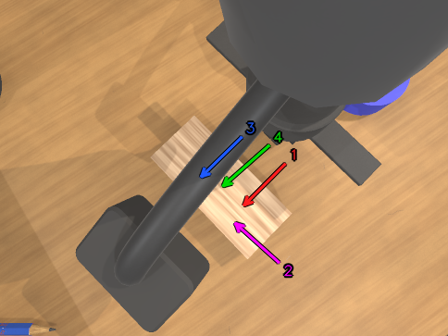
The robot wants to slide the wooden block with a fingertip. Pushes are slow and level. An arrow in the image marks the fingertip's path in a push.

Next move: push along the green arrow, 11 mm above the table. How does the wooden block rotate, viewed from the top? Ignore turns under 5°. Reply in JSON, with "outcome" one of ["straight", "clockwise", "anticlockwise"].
{"outcome": "straight"}
